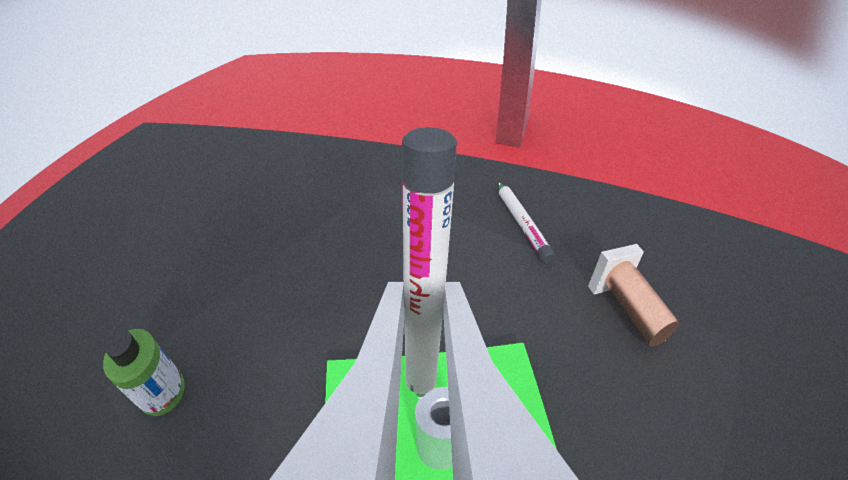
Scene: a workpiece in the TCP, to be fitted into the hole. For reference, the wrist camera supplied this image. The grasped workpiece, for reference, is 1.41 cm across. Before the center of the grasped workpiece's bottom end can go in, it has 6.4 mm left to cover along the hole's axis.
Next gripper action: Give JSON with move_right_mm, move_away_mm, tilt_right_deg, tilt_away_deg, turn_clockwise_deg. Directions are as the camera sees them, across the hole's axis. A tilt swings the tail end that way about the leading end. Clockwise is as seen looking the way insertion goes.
{"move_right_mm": 12.4, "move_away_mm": -4.6, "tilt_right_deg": -1, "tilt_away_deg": -1, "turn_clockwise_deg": 0}
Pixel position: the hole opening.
[444, 412]
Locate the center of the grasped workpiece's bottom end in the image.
[420, 397]
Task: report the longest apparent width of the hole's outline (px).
29 px
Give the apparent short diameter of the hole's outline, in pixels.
25 px
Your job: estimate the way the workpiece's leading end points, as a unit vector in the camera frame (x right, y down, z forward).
[-0.02, 0.77, 0.64]
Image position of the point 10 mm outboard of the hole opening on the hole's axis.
[445, 403]
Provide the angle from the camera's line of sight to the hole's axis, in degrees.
25°
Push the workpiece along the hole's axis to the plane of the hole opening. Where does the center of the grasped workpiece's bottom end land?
[420, 403]
